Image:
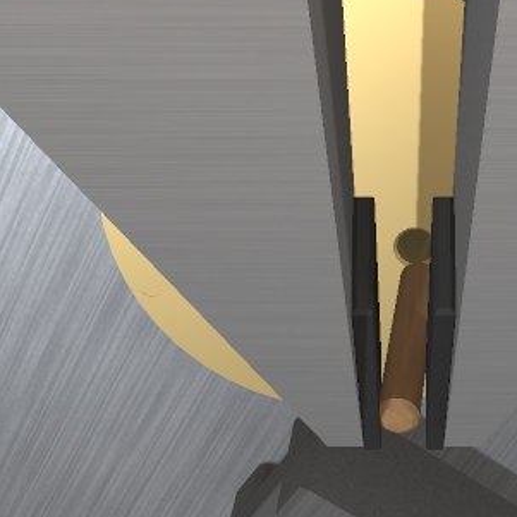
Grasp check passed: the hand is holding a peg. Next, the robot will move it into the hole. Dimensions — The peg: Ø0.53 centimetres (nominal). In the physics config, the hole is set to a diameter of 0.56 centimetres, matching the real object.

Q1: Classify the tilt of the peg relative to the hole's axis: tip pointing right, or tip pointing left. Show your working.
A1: Tip at [419, 275]
30 mm back along its center line: [399, 404]
If it were straight, that would be at [412, 390]
The difference has a component of 12.3 px left
At about 8.27 px/mm, that's 12.3 / 8.27 = 1.5 mm
Its tail end leans asin(1.5 / 30) = 3° that way, so its tip points right
Answer: right

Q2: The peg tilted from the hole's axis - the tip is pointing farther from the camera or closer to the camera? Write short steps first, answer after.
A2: Tip at [419, 275]
30 mm back along its center line: [399, 404]
If it were straight, that would be at [412, 390]
The difference has a component of 15.5 px farther from the camera
At about 6.95 px/mm, that's 15.5 / 6.95 = 2.2 mm
Its tail end leans asin(2.2 / 30) = 4° that way, so its tip points closer to the camera
Answer: closer
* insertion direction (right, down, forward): [0.04, -0.57, 0.82]
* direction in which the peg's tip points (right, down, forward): [0.09, -0.63, 0.77]
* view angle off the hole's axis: 26°

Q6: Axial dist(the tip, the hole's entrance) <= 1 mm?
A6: no
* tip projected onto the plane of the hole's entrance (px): [421, 246]
